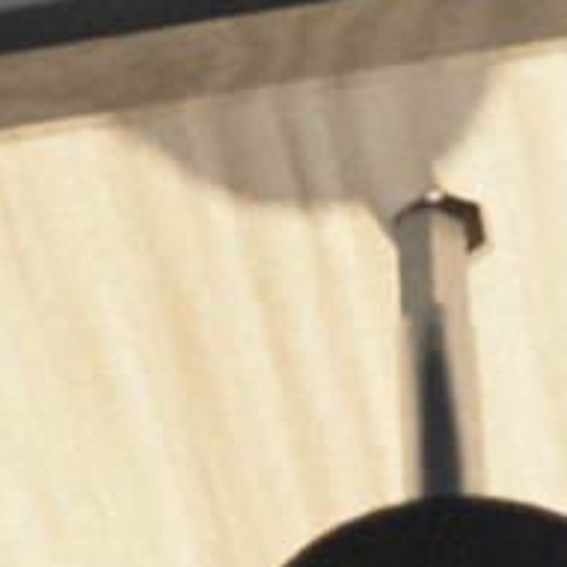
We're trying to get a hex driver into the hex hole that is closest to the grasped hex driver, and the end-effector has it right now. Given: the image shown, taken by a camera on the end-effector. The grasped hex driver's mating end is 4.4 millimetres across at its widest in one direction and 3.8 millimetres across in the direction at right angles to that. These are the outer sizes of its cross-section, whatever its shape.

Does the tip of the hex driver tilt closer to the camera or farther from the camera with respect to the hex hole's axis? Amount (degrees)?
Farther, 1°
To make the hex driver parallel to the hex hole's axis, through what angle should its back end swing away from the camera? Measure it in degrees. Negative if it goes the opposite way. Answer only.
1
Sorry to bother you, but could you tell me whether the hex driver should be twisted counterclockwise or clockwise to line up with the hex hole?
Counterclockwise
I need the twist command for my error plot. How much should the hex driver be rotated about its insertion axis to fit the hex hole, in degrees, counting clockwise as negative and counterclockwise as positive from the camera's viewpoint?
10°
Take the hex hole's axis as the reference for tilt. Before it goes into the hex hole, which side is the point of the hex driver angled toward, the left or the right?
It's angled toward the left.
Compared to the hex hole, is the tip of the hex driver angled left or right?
Left.
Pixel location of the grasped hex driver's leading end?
(430, 237)
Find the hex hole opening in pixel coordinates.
(443, 233)
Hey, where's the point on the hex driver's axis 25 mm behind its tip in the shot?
(446, 505)
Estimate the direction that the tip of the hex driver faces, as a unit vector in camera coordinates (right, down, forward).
[-0.06, -0.53, 0.84]
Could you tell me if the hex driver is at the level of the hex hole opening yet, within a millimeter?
Yes
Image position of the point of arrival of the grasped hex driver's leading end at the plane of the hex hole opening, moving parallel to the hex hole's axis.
(430, 235)
